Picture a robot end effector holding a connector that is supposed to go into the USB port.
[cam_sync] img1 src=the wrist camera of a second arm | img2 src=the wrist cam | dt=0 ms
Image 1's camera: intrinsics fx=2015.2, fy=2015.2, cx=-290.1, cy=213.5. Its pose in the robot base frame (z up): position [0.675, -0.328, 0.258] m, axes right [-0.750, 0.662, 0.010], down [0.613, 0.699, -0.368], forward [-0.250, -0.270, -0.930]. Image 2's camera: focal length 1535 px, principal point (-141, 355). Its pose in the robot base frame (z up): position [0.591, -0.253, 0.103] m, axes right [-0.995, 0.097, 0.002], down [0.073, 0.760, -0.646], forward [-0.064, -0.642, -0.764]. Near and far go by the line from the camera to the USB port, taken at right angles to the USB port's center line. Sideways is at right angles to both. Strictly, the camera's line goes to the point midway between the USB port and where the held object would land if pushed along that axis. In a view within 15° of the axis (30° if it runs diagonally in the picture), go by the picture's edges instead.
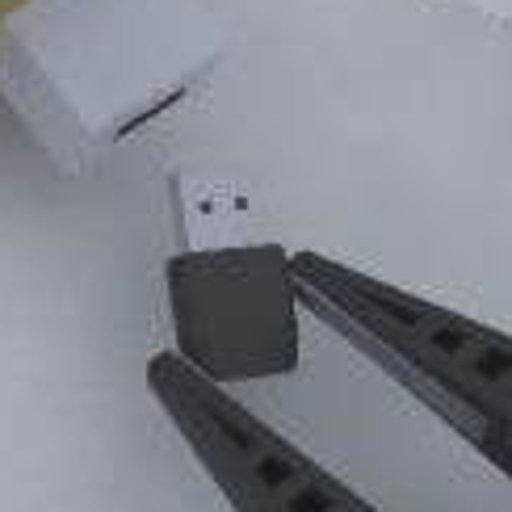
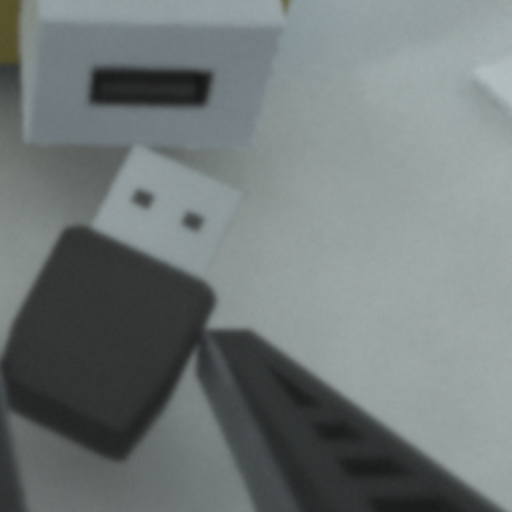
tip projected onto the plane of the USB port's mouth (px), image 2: (175, 106)
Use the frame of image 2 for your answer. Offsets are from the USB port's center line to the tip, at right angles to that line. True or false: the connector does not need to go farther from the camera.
True
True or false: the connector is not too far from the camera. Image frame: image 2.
False
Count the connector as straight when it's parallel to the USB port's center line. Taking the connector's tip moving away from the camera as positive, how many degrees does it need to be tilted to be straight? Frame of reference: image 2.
7°
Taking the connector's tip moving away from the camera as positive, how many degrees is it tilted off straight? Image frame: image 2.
-7°
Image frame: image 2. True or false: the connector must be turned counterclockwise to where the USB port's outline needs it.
True
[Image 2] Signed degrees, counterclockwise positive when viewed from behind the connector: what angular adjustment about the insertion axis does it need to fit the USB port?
+6
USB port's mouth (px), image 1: (150, 113)
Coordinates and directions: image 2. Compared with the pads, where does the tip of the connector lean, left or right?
right
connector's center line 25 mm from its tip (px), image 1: (238, 343)
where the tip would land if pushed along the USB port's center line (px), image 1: (162, 109)
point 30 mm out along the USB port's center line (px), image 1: (285, 279)
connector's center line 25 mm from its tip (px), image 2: (82, 378)
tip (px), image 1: (210, 168)
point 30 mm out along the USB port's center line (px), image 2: (177, 302)
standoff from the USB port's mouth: 10.9 mm
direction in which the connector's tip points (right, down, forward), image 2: [0.47, -0.80, 0.38]
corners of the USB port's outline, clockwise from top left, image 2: (93, 67), (213, 70), (205, 106), (87, 103)
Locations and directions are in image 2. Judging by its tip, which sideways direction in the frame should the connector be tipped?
Left
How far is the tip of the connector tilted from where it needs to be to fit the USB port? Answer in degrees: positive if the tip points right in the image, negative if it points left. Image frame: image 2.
+28°
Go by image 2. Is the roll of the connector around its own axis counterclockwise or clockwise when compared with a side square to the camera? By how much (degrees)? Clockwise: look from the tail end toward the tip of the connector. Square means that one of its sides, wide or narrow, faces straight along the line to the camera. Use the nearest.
counterclockwise, 3°
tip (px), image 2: (185, 178)
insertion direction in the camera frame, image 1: [-0.55, -0.78, 0.30]
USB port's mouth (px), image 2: (150, 87)
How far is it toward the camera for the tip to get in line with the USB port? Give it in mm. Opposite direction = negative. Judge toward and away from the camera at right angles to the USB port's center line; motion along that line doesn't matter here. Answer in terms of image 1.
3.5
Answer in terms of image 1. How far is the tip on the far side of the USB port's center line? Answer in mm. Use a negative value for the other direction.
3.5
